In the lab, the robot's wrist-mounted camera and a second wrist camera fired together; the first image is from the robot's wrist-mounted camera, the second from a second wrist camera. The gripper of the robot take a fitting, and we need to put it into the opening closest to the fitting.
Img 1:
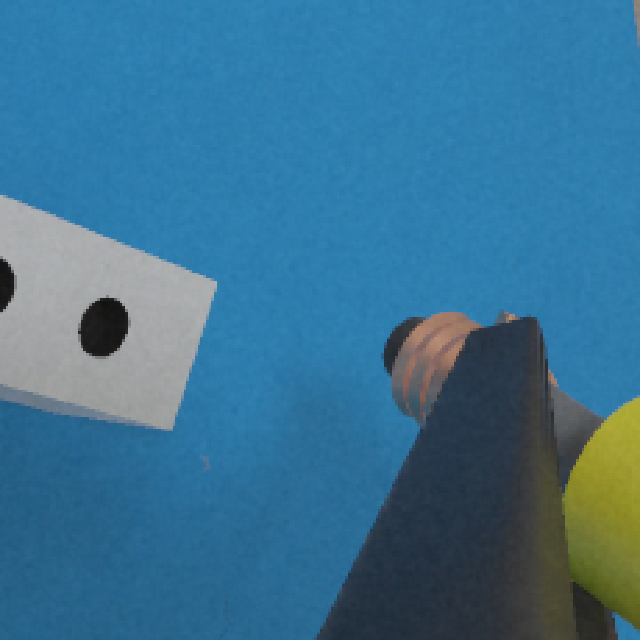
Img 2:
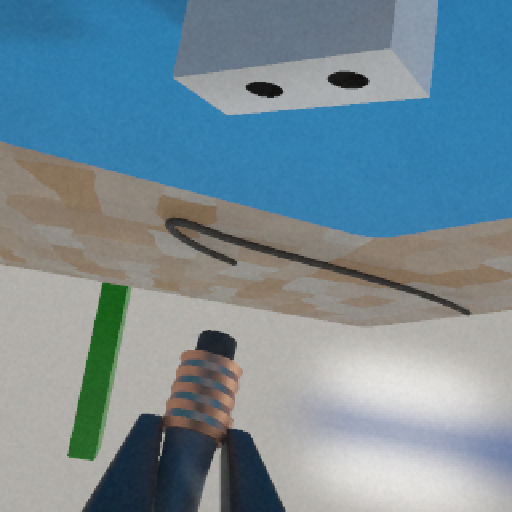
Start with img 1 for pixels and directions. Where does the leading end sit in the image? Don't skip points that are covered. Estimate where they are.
(409, 347)

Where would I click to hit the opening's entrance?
(104, 327)

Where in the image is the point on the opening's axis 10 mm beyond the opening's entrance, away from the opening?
(145, 330)

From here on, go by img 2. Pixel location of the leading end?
(218, 338)

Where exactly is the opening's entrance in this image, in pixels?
(264, 89)

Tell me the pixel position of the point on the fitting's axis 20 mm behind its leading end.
(194, 427)

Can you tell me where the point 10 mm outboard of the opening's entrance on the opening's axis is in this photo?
(258, 128)

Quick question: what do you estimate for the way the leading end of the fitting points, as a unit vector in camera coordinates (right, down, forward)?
[0.26, -0.80, 0.55]

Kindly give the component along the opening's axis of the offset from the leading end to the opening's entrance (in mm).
59.4 mm

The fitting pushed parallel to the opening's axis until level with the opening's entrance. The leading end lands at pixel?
(257, 92)

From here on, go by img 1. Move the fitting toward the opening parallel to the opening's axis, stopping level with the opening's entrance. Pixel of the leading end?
(120, 324)

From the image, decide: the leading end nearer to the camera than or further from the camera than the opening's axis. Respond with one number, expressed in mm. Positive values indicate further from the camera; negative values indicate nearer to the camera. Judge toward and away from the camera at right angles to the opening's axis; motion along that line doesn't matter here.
+3.0

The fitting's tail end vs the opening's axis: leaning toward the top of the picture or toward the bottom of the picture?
Down

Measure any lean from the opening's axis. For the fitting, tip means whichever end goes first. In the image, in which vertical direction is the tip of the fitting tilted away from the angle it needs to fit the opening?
Up

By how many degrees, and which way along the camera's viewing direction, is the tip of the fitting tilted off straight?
10° away from the camera
